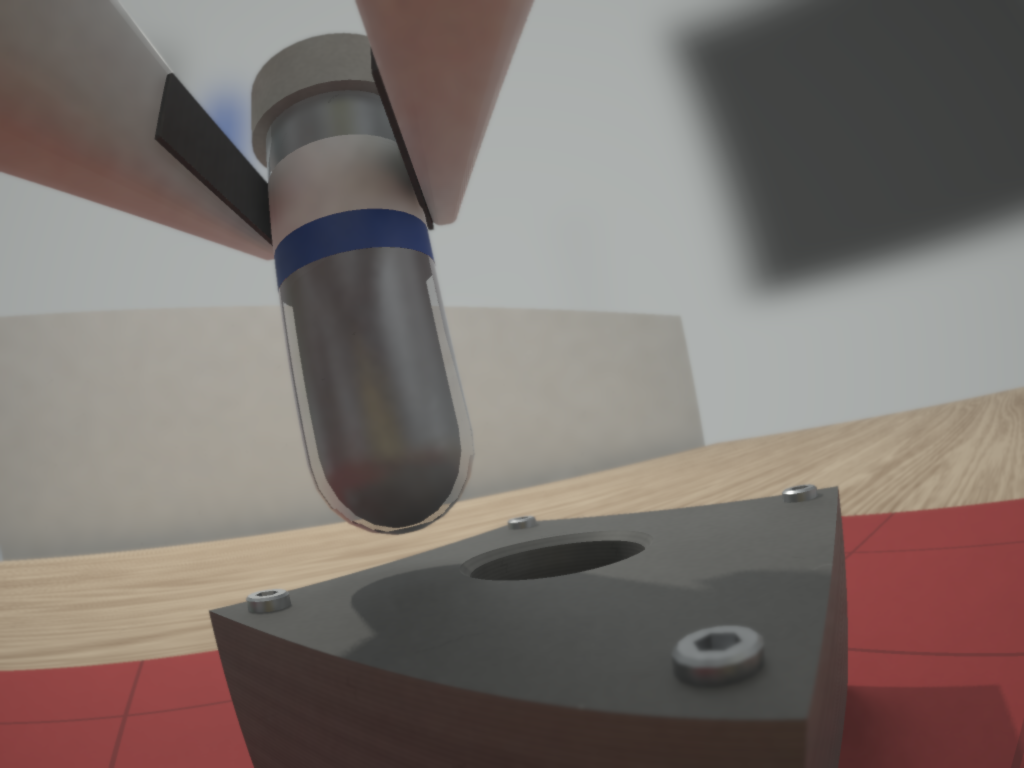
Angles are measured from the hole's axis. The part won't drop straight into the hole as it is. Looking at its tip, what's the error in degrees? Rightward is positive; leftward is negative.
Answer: +5°

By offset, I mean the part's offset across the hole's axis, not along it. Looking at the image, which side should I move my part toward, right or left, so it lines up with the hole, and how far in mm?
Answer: Right, 18 mm

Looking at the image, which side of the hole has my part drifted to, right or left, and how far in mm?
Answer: Left, 18 mm
